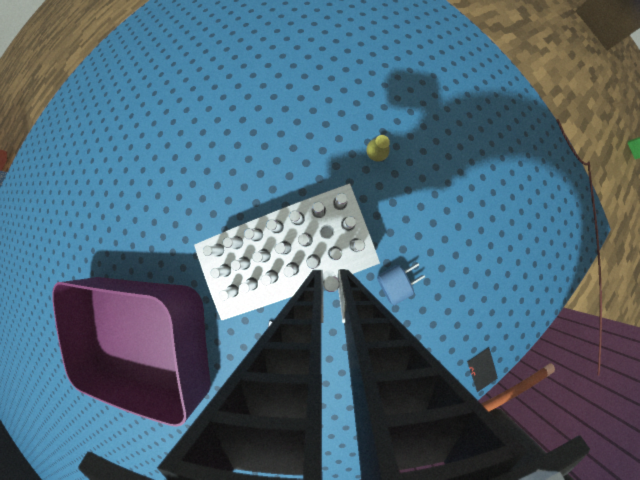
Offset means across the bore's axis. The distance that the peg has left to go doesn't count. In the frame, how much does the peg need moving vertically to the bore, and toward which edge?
28.9 mm, toward the top edge

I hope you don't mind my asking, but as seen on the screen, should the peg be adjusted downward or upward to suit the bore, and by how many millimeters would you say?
Upward, 28.9 mm

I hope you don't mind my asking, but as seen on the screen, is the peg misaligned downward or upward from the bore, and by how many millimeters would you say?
Downward, 28.9 mm
